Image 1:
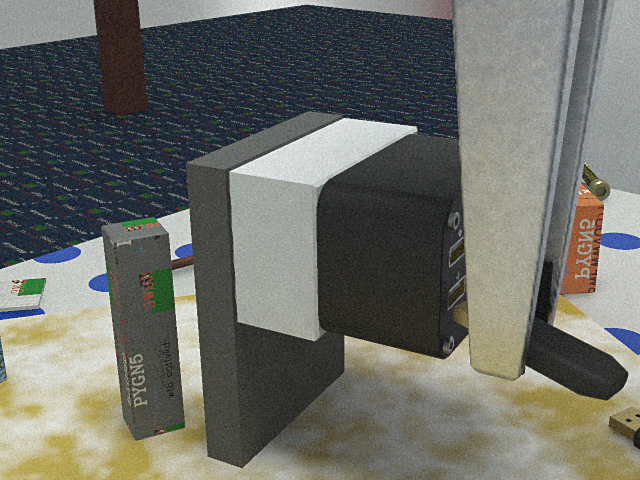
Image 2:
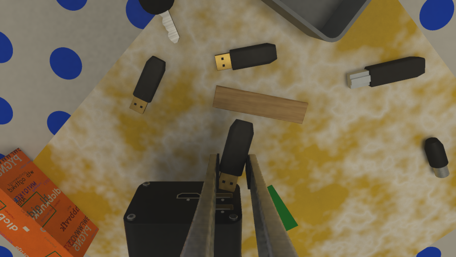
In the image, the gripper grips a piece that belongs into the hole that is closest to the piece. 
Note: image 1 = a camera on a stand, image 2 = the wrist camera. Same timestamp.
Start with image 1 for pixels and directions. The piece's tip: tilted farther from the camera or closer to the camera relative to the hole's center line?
Farther
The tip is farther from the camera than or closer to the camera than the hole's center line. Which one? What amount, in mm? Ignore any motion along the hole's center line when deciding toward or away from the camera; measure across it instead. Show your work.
Image 1: tip at [464, 306], hole at [456, 292]
Image 2: tip at [225, 189], hole at [222, 195]
Let g be the gap along the axis, d the offset away from image 1's camera, and s the offset downward in image 1
s ≈ 3.3 mm
In image 1 it looks 3.1 mm out along the axis: 0.95 g + 0.32 d = 3.1
In image 2 it looks 1.7 mm across the axis (right is positive): -0.89 d + 0.45 s = 1.7
Solving: g = 3.3 mm, d = -0.2 mm
Answer: Closer, 0.2 mm
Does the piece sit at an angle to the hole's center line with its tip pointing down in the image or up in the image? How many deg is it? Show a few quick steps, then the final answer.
Tip at [464, 306]
30 mm back along its center line: [556, 354]
If it were straight, that would be at [570, 328]
The difference has a component of 27.7 px down in the image
At about 3.77 px/mm, that's 27.7 / 3.77 = 7.3 mm
Its back end leans asin(7.3 / 30) = 14° that way, so its tip points up in the image
Answer: Up, 14°
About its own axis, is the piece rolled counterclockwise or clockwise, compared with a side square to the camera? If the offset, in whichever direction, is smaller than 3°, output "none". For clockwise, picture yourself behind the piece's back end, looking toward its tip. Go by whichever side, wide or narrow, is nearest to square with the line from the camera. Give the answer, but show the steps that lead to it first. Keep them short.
Across its tip, its midline runs from [463, 313] to [466, 299]
Square to the camera, that would run from [461, 313] to [468, 299]
So it's rolled about 33° counterclockwise
Answer: Counterclockwise
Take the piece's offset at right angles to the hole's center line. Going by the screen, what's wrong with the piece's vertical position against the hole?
It's low
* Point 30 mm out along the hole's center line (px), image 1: [561, 314]
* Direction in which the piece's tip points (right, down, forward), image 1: [-0.71, -0.38, 0.59]
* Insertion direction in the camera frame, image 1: [-0.87, -0.17, 0.46]
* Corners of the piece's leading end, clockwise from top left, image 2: [216, 185], [233, 189], [234, 192], [216, 188]
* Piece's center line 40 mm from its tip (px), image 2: [241, 132]
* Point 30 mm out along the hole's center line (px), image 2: [222, 155]
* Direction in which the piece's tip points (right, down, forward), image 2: [-0.26, 0.94, 0.22]
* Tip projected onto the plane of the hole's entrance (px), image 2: [225, 193]
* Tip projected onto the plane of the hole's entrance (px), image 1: [453, 303]
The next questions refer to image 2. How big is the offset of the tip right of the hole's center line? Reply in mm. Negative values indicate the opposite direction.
1.7
